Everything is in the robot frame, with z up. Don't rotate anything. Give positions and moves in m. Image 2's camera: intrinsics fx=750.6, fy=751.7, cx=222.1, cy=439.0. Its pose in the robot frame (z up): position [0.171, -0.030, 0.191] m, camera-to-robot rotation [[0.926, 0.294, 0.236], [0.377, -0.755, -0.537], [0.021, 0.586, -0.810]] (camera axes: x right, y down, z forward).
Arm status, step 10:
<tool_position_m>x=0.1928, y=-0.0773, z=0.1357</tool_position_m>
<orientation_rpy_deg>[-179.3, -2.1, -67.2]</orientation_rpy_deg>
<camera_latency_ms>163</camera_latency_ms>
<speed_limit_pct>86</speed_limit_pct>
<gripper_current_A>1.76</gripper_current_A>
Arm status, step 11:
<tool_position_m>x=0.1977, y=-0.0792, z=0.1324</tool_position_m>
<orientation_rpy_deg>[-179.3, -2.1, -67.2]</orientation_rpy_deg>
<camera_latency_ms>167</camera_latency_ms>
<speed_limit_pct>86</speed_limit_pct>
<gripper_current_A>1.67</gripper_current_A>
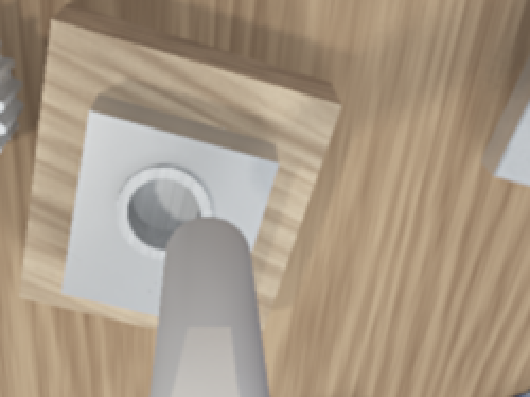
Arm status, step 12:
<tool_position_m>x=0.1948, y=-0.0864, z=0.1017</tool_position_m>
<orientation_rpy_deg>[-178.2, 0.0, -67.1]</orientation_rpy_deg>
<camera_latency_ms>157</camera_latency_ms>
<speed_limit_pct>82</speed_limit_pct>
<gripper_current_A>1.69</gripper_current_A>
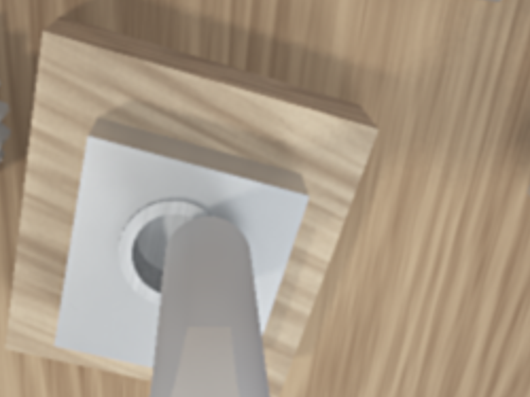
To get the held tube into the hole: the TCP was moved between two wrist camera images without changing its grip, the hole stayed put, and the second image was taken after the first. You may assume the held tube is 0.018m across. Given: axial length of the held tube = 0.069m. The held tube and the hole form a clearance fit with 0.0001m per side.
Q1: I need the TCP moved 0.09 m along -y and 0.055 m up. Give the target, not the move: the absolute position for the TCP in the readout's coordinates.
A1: x=0.1948, y=-0.1764, z=0.1567

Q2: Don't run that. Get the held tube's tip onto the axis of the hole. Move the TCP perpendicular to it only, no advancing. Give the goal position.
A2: x=0.1884, y=-0.0893, z=0.1017
